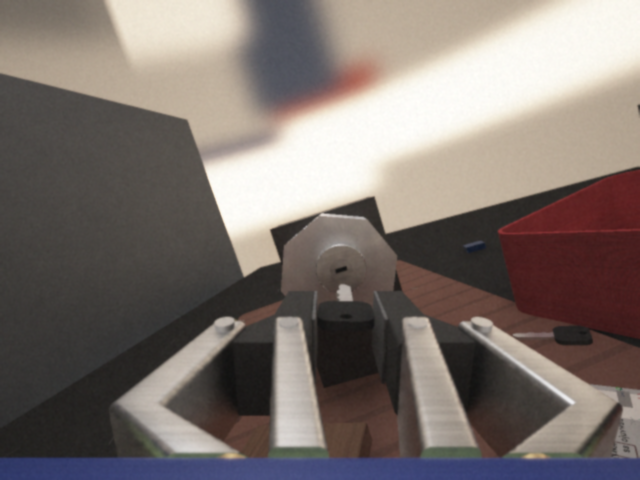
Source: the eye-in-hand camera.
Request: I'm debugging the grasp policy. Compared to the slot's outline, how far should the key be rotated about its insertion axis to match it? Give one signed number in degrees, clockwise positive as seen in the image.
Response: -18°

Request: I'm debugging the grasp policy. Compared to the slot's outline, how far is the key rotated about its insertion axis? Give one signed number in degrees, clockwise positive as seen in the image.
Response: 18°
